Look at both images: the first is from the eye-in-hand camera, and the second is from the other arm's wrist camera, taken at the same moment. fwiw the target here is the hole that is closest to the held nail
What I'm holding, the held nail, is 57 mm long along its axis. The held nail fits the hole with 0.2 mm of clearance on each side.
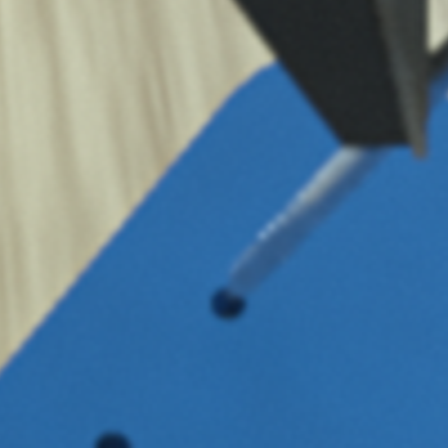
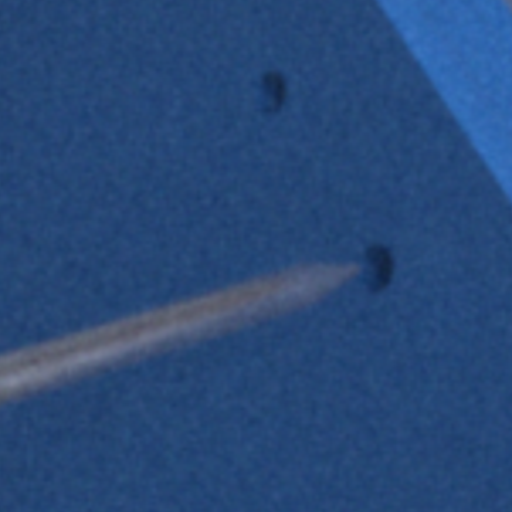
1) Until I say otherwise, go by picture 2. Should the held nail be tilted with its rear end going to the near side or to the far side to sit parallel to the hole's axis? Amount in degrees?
6 deg to the near side
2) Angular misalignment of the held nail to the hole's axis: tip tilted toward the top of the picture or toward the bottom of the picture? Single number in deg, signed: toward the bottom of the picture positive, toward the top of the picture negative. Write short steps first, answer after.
Tip at (358, 268)
20 mm back along its center line: (102, 348)
If it were straight, that would be at (118, 255)
The difference has a component of 95.1 px toward the bottom of the picture
At about 16.63 px/mm, that's 95.1 / 16.63 = 5.7 mm
Its rear end leans asin(5.7 / 20) = 17° that way, so its tip points toward the top of the picture
=> -17
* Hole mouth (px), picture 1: (227, 303)
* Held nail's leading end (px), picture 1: (228, 296)
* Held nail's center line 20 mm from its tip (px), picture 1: (306, 214)
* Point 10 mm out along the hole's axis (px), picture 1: (230, 257)
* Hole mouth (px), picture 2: (376, 268)
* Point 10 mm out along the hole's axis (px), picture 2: (265, 262)
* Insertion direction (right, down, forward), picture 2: [0.61, 0.17, 0.77]
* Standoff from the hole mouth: 1.7 mm
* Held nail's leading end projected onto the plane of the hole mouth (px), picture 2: (376, 269)
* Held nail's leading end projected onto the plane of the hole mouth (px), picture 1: (228, 303)
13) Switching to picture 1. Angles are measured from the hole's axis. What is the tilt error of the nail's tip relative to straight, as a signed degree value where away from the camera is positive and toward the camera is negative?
+2°
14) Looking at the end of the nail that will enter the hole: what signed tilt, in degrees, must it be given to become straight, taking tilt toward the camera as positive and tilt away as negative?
2°
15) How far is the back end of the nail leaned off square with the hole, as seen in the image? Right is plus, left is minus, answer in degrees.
17°
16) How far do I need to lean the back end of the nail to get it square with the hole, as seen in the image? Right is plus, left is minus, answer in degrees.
-17°
